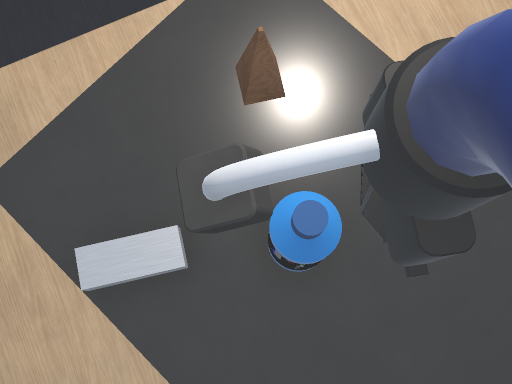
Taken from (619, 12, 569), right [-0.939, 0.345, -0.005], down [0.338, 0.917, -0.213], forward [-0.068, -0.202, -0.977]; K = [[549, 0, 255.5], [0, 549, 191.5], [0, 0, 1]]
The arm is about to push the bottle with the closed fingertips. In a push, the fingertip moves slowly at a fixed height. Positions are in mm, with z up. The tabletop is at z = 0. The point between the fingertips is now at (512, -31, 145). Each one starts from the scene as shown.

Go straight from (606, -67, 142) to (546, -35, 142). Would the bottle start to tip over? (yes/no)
yes

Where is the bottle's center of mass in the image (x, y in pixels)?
(301, 233)

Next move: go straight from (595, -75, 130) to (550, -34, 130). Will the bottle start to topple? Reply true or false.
true

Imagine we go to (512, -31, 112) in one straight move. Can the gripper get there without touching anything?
Yes

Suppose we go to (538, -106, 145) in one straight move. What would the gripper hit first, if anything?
Nothing
